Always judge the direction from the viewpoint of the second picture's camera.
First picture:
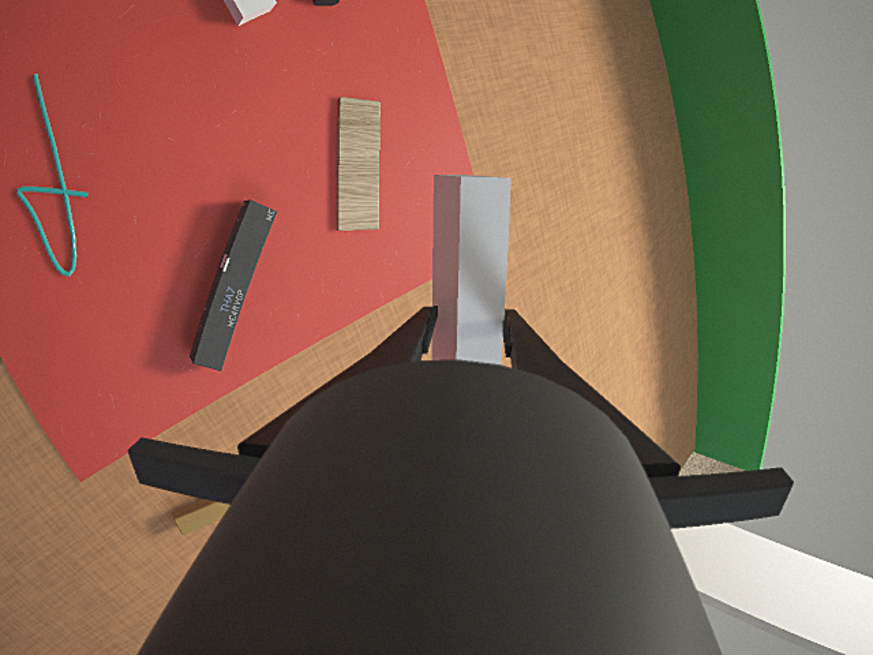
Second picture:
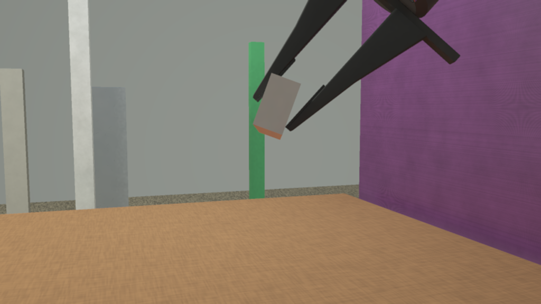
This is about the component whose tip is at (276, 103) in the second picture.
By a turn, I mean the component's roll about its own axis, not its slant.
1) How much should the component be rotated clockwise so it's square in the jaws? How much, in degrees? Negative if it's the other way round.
22
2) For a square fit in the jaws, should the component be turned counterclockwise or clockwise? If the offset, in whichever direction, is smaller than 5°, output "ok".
Clockwise
